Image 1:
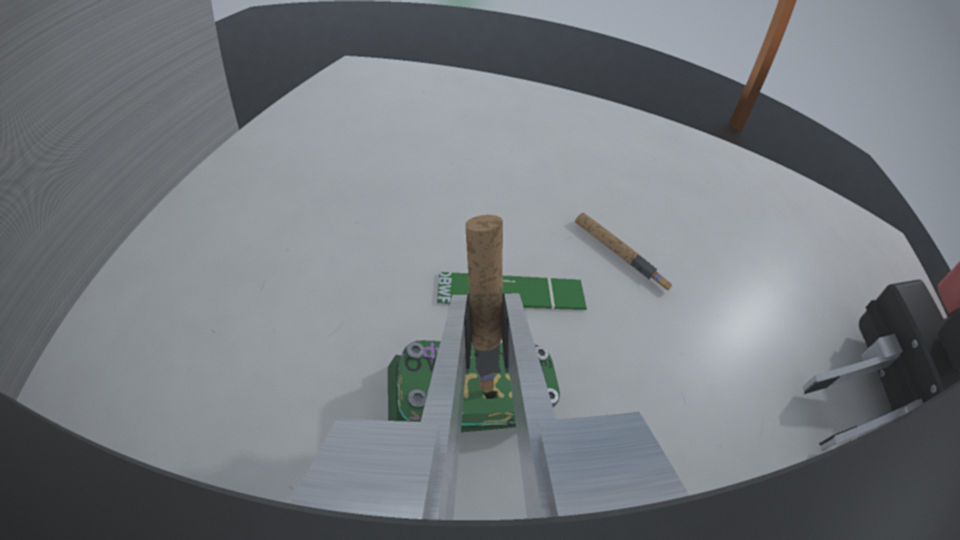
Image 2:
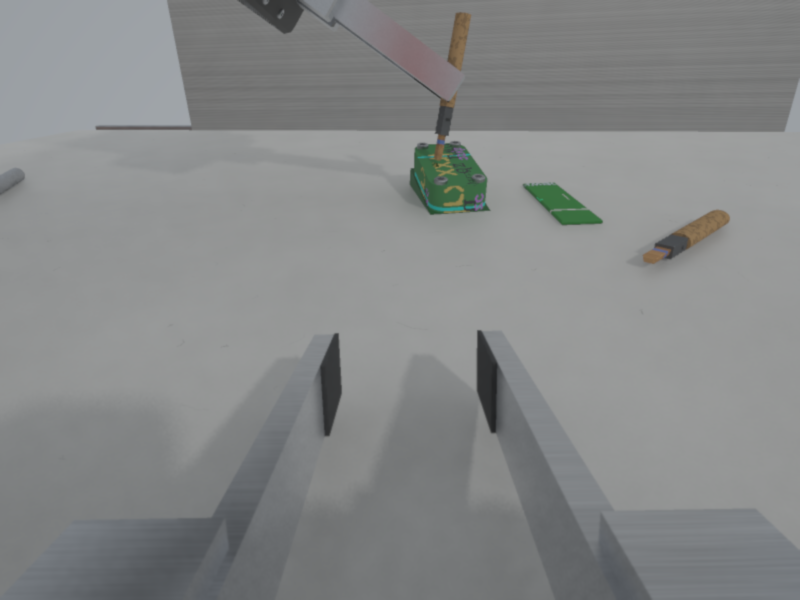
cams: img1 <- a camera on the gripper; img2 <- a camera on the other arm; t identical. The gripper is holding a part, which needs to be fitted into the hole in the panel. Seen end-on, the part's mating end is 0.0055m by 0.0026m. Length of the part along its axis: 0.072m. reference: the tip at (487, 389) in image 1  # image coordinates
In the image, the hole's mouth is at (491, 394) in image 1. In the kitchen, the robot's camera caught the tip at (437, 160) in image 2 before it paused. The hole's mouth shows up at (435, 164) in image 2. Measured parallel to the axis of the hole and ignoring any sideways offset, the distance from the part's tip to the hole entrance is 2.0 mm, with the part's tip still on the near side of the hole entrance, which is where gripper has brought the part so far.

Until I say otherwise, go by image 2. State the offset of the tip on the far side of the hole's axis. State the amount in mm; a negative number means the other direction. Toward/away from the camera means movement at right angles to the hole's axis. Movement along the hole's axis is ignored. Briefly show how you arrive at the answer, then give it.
Image 2: tip at (437, 160), hole at (435, 164)
Image 1: tip at (487, 389), hole at (491, 394)
Let g be the gap along the axis, d the offset away from image 2's camera, and s the offset to the right in image 2
s ≈ 0.8 mm
In image 2 it looks 2.6 mm out along the axis: 0.93 g + 0.36 d = 2.6
In image 1 it looks -2.1 mm across the axis (right is positive): -0.87 d - 0.49 s = -2.1
Solving: g = 2.0 mm, d = 2.0 mm
=> 2.0
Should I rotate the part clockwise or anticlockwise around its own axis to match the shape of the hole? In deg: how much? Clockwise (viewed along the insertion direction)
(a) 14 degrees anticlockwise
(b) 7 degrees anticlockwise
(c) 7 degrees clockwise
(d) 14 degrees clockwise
d
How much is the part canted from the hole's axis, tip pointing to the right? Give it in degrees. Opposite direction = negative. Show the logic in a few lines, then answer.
Tip at (437, 160)
50 mm back along its center line: (455, 60)
If it were straight, that would be at (440, 60)
The difference has a component of 14.6 px to the right
At about 2.0 px/mm, that's 14.6 / 2.0 = 7.3 mm
Its tail end leans asin(7.3 / 50) = 8° that way, so its tip points to the left
=> -8
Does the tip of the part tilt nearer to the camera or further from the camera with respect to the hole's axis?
Nearer
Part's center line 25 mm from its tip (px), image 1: (486, 346)
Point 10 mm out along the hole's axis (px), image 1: (499, 384)
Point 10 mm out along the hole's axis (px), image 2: (436, 146)
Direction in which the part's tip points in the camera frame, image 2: [-0.16, 0.94, 0.31]
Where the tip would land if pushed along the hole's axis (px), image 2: (436, 163)
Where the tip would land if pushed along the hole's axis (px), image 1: (486, 391)
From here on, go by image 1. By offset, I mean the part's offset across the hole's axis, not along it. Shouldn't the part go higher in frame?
No
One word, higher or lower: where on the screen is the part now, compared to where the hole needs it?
higher
